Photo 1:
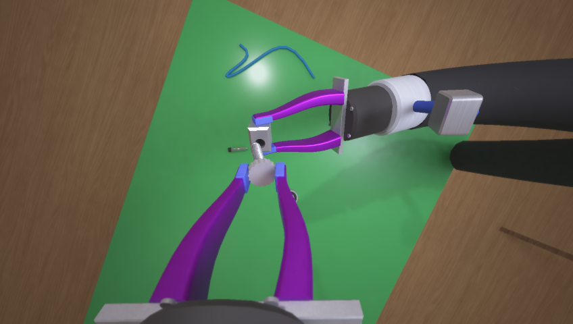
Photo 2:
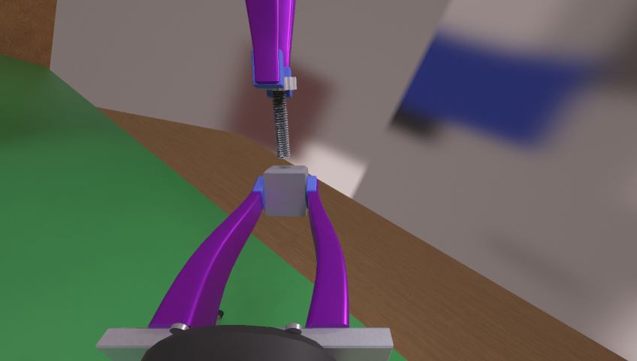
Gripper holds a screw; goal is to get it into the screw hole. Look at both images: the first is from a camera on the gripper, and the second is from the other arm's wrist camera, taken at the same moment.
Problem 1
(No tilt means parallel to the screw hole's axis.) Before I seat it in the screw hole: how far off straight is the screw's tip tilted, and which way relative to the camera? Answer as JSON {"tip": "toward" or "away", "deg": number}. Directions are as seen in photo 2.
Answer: {"tip": "away", "deg": 12}
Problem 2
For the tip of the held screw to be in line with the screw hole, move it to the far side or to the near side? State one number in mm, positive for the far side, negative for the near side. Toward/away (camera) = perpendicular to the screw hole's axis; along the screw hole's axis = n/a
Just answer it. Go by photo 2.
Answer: -3.8
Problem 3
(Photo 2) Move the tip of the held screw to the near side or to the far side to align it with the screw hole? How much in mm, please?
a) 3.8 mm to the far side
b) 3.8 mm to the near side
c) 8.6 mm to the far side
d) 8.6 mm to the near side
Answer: b
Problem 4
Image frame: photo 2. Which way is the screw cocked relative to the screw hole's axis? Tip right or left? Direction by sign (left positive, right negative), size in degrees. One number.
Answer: -2
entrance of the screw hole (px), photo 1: (259, 143)
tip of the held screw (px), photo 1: (255, 146)
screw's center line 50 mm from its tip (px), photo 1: (262, 172)
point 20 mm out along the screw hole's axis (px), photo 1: (258, 152)
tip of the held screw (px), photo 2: (283, 156)
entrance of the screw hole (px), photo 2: (282, 167)
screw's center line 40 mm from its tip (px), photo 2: (279, 100)
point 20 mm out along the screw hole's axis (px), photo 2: (281, 139)
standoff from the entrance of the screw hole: 7.3 mm
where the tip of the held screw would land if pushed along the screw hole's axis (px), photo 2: (283, 166)
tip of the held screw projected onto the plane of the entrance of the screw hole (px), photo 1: (256, 143)
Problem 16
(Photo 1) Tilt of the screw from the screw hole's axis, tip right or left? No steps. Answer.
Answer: left
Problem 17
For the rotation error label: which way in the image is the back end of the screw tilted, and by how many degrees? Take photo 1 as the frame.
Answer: Right, 11°
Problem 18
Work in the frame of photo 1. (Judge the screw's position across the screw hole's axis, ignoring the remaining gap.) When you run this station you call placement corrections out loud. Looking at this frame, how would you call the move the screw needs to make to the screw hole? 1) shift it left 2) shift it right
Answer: 2
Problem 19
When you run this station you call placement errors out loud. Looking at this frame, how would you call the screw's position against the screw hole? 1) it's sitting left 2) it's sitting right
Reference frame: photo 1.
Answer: 1
